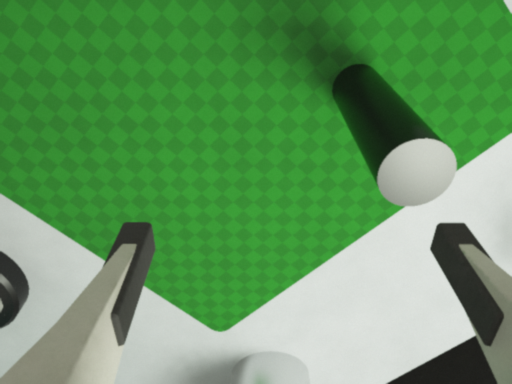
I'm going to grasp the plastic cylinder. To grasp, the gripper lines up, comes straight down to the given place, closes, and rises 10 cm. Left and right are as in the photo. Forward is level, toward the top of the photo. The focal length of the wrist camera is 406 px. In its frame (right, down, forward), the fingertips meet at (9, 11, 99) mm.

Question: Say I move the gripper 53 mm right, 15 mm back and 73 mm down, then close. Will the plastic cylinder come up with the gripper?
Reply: Yes.
